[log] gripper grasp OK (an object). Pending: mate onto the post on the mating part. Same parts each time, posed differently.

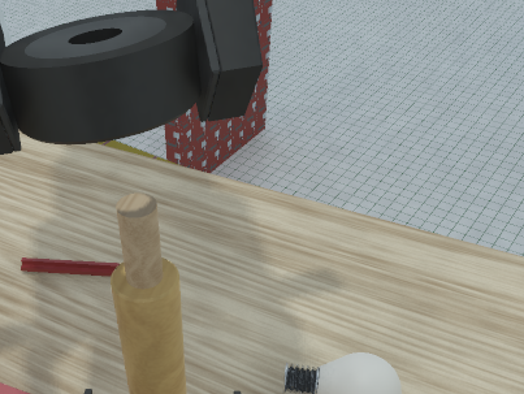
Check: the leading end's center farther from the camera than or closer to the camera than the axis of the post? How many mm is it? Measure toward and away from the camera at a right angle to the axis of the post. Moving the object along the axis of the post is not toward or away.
1 mm closer

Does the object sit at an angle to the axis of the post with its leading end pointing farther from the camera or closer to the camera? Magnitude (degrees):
10 degrees closer

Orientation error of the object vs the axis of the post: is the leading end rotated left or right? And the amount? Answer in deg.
4 degrees right
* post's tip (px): (136, 205)
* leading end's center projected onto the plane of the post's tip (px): (123, 210)

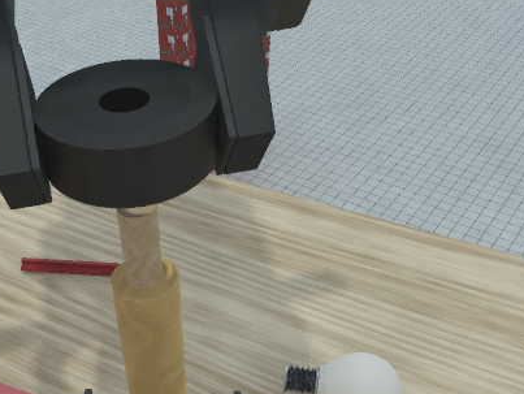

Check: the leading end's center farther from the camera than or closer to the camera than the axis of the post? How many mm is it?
0 mm

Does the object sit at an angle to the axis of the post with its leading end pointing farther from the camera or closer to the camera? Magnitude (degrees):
0 degrees

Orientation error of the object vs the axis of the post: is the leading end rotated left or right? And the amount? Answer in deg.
0 degrees
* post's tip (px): (136, 205)
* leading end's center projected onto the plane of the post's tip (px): (136, 205)

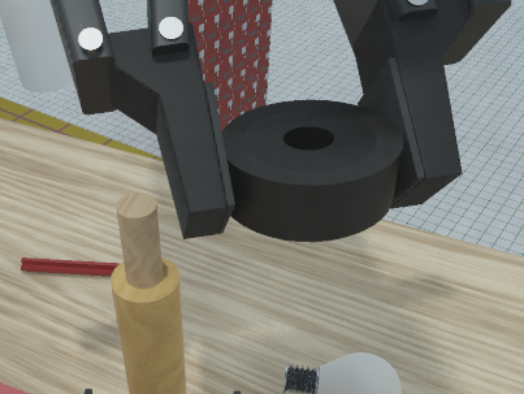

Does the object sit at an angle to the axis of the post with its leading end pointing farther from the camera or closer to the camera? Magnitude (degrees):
3 degrees closer

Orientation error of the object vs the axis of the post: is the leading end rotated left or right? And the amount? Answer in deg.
1 degree right
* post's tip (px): (136, 205)
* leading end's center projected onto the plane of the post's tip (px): (303, 199)

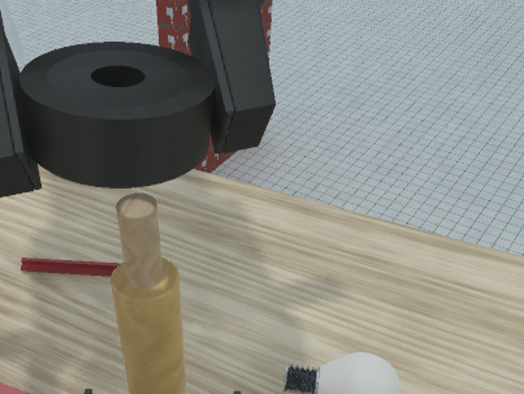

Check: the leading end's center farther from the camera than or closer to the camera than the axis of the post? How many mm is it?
4 mm closer

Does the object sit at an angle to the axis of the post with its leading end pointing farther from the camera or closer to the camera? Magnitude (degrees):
3 degrees closer

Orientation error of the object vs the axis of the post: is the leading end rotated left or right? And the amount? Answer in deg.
7 degrees left
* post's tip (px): (136, 205)
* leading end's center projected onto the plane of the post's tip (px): (127, 216)

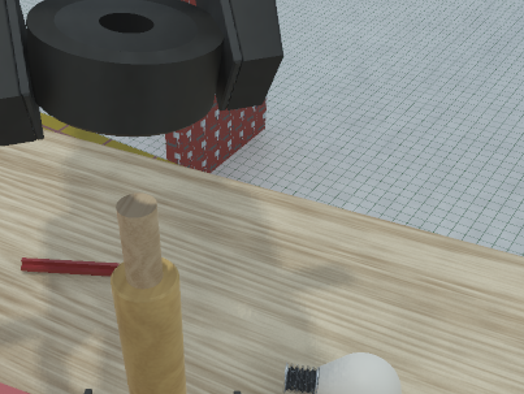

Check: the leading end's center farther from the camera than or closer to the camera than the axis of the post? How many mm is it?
2 mm farther

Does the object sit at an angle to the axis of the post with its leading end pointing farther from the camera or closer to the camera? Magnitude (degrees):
1 degree closer

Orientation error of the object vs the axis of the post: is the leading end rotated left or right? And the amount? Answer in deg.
9 degrees left
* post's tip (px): (136, 205)
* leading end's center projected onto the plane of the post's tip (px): (135, 200)

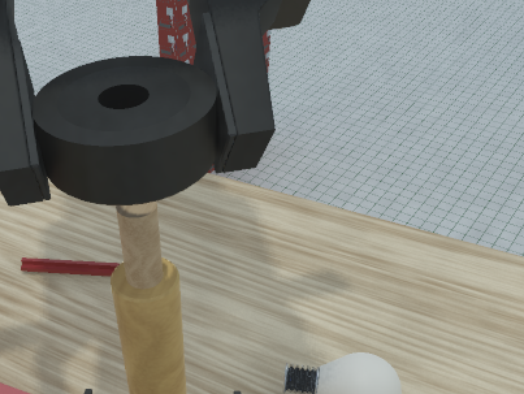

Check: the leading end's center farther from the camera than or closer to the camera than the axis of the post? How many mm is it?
0 mm

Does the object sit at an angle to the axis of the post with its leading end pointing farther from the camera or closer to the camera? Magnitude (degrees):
0 degrees

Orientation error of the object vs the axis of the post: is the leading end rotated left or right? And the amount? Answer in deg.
0 degrees
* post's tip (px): (136, 205)
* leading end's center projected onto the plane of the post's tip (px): (136, 205)

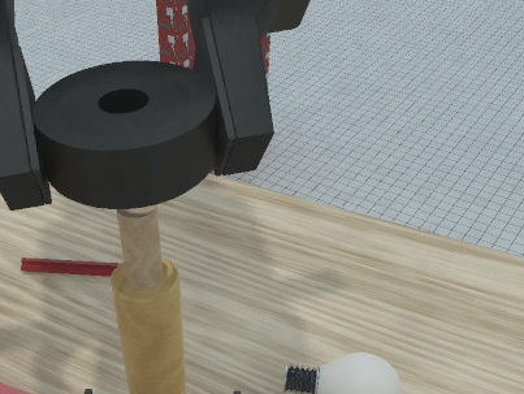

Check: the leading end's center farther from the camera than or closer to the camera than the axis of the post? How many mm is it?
0 mm

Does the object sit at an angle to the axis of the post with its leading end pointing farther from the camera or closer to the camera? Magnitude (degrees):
0 degrees

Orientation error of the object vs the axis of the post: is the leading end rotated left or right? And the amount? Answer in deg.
0 degrees
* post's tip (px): (136, 205)
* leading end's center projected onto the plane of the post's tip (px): (135, 204)
